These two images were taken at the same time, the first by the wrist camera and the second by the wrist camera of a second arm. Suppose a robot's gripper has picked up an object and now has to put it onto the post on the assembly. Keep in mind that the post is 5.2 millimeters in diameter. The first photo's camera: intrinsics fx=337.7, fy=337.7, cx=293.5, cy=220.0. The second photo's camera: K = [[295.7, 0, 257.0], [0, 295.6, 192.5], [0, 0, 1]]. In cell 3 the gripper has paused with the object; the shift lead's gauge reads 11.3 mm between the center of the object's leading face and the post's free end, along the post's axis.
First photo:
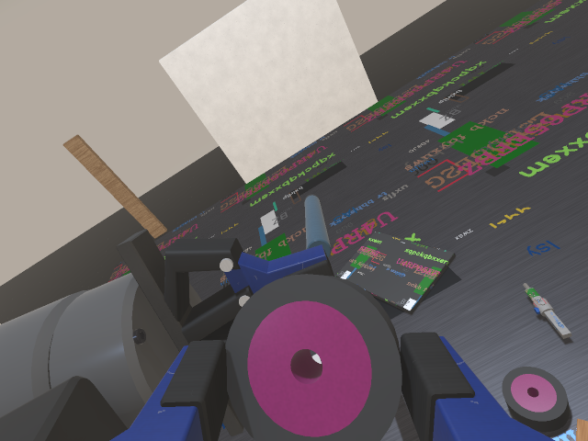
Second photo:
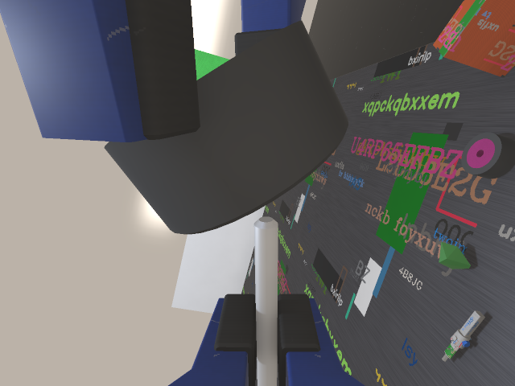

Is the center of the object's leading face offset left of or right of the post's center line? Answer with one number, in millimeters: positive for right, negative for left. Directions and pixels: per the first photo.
-2.6
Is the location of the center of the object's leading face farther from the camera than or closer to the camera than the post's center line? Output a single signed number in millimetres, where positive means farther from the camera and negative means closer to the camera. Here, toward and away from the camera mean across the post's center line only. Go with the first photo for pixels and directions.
-1.4
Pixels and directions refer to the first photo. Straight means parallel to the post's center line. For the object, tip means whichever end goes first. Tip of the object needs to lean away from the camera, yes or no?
No
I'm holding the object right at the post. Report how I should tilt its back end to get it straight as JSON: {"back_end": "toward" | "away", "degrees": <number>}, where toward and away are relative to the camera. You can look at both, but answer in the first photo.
{"back_end": "away", "degrees": 28}
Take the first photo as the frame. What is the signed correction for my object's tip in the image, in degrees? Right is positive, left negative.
-12°
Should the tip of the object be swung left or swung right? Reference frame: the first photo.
It should be swung left.
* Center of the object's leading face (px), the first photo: (323, 350)
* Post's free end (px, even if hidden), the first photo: (329, 328)
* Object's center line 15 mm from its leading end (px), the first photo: (309, 363)
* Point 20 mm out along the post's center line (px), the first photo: (336, 377)
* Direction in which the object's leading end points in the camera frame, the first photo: [0.28, 0.17, 0.95]
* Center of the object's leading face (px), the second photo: (255, 170)
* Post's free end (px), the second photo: (266, 219)
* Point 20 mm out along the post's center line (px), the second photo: (265, 123)
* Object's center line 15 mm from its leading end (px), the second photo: (212, 101)
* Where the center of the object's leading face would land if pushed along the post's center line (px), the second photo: (256, 223)
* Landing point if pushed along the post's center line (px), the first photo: (320, 325)
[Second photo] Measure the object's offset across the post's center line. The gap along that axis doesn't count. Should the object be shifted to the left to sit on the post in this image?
No
